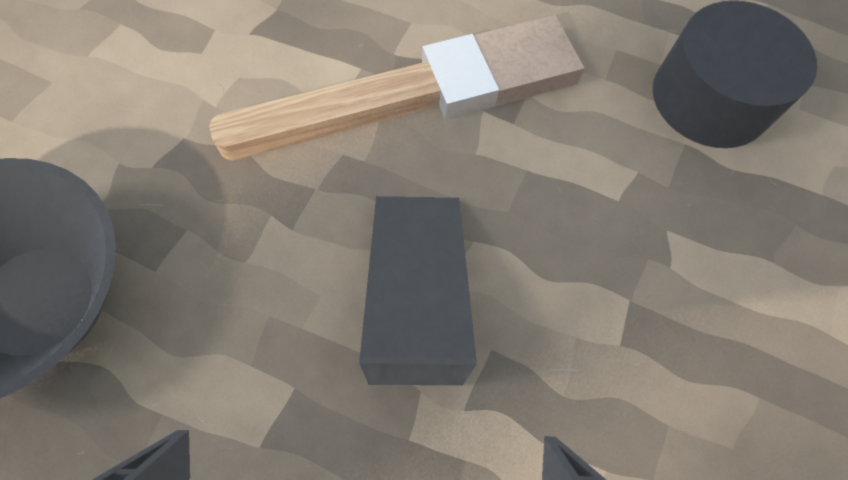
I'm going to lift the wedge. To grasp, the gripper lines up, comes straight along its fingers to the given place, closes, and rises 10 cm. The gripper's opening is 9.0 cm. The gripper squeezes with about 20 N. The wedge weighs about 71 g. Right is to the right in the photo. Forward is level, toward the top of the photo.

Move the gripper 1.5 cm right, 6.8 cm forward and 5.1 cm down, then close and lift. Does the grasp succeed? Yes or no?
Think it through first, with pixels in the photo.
Open fingertips: (304, 270) and (535, 275)
Their height above the table: 2.2 cm
Way in: clear.
The fingers overlap it by 1.8 cm from their tips.
Width at the pads: 3.6 cm
Once gripped, the pads press on it head-on.
Weight: about 71 g
Center of mass: (417, 303)
The pads can hold that.
Answer: Yes
